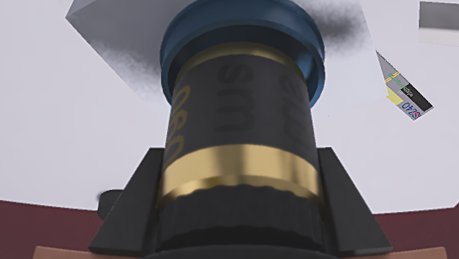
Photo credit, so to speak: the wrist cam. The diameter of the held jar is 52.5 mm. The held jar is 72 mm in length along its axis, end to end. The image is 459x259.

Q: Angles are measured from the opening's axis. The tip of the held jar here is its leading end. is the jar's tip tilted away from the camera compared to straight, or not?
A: yes
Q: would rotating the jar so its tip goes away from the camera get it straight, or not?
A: no
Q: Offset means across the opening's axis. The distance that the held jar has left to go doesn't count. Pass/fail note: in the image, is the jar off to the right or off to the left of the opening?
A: Off to the left
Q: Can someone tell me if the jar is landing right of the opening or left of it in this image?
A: It's landing left of it.
